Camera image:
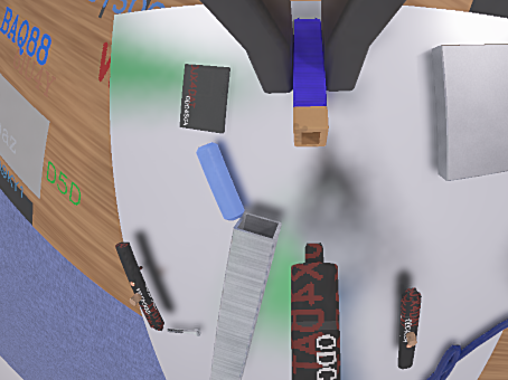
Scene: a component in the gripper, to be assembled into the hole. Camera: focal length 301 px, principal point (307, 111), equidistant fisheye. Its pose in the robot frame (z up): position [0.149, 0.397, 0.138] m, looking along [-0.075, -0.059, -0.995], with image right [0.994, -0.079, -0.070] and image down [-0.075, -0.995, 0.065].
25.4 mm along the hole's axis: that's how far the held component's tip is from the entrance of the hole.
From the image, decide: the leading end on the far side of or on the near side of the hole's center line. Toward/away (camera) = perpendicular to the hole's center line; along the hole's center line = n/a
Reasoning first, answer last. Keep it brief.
Leading end at (314, 246), hole at (310, 138)
Gap along the axis ≈ 25.4 mm
Pushed straight in, it lands at (310, 135)
Its miss has a component of 2.7 px to the near side
Scale that way ≈ 1.88 px/mm
Offset = 2.7 / 1.88 = 1.4 mm
Final answer: near side
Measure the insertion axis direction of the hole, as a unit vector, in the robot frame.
[0.00, 0.82, -0.57]
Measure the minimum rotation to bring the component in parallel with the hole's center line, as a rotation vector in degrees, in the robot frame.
[11, 0, 0]
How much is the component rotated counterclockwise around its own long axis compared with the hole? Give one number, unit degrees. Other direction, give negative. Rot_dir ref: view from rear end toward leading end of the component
3
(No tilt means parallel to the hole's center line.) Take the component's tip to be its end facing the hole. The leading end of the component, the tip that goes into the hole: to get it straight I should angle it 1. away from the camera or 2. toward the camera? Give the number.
2
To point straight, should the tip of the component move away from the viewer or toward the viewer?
toward
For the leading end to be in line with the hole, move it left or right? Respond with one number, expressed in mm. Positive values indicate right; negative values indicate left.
0.0
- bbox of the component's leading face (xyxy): [306, 242, 321, 249]
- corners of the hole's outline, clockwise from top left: (301, 132), (320, 132), (319, 144), (301, 144)
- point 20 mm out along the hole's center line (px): (313, 222)
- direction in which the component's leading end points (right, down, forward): [-0.01, -0.74, 0.67]
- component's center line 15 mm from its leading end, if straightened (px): (316, 317)
